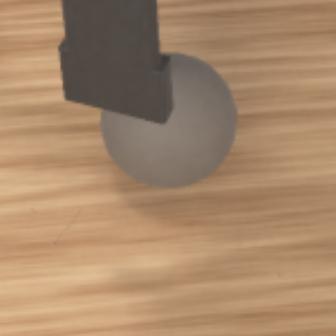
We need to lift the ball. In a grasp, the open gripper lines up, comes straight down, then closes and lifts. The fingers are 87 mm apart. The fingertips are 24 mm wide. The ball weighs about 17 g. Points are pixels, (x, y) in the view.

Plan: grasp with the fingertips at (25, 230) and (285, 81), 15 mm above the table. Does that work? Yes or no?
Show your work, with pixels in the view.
Way in: clear.
The fingers overlap it by 23 mm from their tips.
Width at the pads: 37 mm
Once gripped, the pads press on it head-on.
Weight: about 17 g
Center of mass: (169, 120), 6 mm horizontally from the middle of where it's gripped
The pads can hold that.
Answer: Yes
